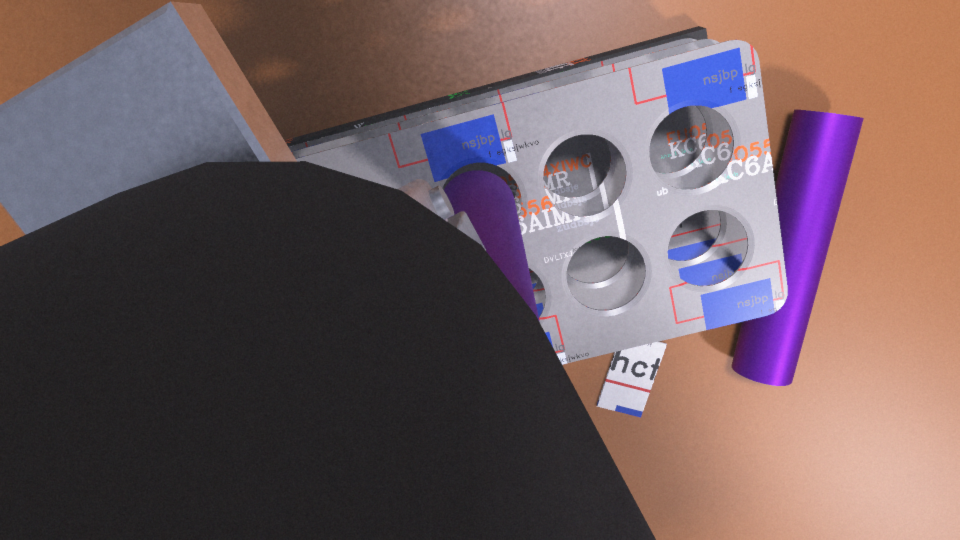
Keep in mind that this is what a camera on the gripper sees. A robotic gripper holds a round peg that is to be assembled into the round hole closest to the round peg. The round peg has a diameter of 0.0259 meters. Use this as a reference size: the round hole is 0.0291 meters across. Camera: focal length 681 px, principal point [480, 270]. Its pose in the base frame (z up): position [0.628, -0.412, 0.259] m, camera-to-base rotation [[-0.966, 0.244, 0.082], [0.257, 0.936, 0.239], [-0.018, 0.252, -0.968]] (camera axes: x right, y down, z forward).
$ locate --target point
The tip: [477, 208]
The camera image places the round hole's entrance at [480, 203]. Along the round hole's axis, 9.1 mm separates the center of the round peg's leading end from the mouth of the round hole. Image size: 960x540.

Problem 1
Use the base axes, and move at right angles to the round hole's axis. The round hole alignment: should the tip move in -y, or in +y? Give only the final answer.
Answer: +y
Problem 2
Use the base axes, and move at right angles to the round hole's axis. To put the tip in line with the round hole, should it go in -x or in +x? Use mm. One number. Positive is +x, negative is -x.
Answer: -1
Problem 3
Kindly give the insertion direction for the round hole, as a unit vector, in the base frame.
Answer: [0.00, -0.09, -1.00]
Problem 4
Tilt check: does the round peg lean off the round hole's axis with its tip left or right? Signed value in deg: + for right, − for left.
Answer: 0
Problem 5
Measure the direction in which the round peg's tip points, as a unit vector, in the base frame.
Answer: [0.00, -0.09, -1.00]
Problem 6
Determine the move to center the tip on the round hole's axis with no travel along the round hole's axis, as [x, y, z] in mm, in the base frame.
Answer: [-0.9, 1.1, -0.1]
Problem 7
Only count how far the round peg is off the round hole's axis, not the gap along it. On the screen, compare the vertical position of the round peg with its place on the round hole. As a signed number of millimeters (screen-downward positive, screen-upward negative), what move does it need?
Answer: +1 mm
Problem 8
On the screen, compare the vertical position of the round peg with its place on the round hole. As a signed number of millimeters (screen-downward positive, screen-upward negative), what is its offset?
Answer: -1 mm
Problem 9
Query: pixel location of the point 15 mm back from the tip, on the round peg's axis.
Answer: [477, 219]
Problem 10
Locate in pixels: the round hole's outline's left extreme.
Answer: [439, 203]
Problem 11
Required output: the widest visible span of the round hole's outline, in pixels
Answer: 82
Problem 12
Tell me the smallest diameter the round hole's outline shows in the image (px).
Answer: 80
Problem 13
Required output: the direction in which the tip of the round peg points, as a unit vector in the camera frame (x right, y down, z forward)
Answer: [0.00, -0.33, 0.94]
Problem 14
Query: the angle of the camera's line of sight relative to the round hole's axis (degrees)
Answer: 14
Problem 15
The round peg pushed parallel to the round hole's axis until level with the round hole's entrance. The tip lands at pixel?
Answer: [477, 201]
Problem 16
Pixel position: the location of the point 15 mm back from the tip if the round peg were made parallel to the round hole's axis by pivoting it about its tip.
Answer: [477, 219]
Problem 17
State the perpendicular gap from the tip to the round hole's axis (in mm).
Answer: 1
